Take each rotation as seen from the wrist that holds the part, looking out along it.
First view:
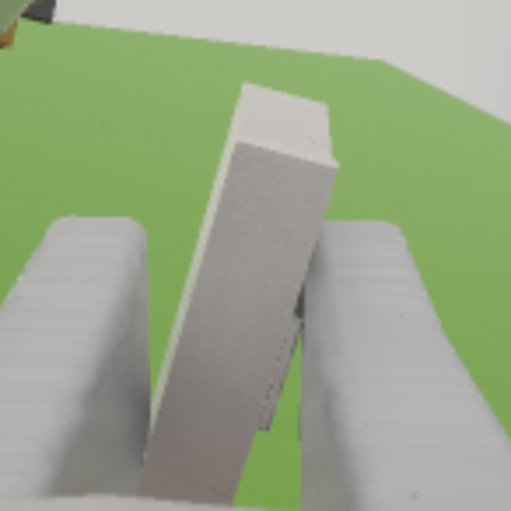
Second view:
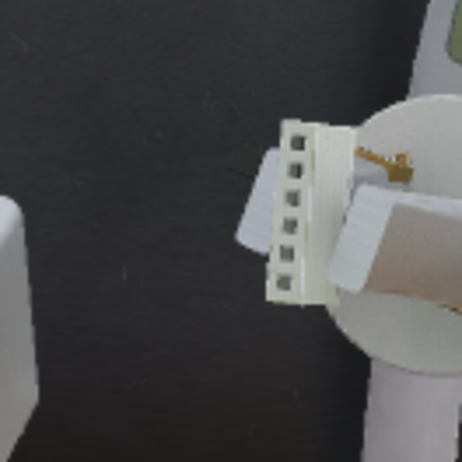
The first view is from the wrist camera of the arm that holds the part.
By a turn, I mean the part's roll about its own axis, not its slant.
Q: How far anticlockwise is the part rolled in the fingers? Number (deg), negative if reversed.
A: -15
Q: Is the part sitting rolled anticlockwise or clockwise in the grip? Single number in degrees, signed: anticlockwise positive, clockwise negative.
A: -15
